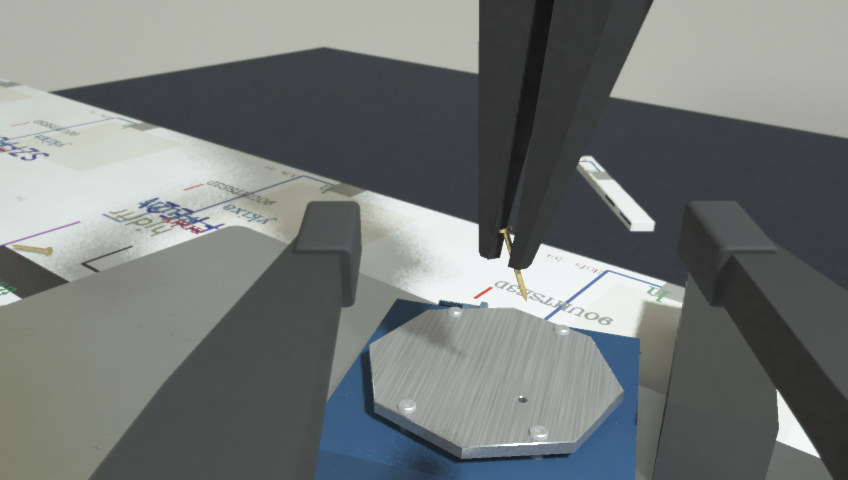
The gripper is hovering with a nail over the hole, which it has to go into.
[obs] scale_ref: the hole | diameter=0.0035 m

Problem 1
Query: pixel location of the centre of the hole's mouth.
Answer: (522,399)
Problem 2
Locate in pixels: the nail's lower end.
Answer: (526,301)
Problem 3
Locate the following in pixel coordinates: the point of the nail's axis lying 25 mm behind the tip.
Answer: (505,232)
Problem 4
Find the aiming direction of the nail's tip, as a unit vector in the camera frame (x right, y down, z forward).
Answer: [0.29, 0.95, 0.07]
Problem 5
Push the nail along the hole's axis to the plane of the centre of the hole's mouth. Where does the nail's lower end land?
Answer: (516,401)
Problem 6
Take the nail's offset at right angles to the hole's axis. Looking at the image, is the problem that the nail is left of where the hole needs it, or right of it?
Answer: It's left of it.
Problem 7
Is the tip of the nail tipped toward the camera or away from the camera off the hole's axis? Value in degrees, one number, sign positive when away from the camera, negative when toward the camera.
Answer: -16
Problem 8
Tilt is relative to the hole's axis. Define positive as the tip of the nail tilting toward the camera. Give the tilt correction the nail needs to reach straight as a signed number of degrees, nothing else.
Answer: -16
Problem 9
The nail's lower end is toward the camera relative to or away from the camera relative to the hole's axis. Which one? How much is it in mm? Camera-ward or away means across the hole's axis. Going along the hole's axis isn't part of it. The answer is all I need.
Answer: toward, 2 mm
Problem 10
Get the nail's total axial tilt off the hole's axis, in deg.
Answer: 27°
